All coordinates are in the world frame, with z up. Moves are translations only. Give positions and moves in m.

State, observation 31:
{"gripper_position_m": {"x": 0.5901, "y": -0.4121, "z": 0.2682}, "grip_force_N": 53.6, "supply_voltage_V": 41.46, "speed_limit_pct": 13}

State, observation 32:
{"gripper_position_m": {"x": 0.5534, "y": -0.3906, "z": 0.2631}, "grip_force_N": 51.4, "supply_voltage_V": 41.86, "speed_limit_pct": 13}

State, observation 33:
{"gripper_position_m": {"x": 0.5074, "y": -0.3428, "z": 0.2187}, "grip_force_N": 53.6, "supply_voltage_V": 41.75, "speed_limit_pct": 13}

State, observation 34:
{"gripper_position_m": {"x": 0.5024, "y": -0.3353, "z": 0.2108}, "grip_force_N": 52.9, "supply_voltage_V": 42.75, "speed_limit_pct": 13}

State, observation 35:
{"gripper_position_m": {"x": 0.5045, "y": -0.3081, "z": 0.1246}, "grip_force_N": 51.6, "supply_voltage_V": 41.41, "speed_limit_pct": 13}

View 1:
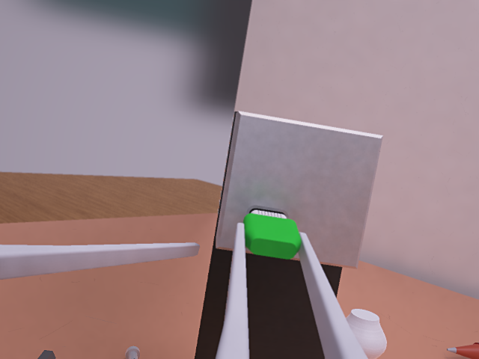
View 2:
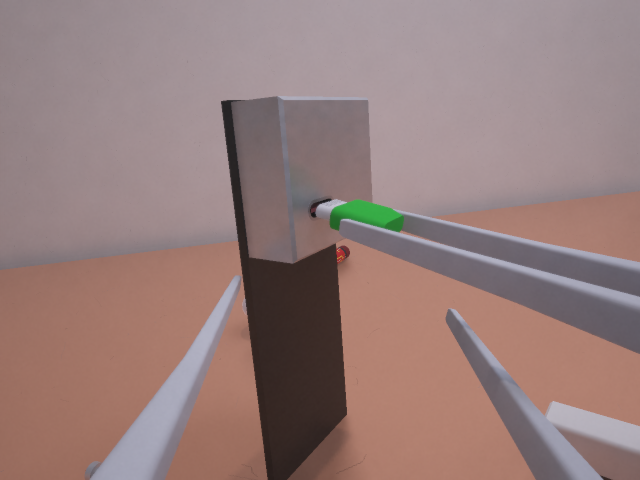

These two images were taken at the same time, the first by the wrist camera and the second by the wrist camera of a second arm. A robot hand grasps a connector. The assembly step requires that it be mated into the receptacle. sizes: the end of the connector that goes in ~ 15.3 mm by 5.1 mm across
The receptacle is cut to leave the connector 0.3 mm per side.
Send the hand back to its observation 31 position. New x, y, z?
{"x": 0.5901, "y": -0.4121, "z": 0.2682}
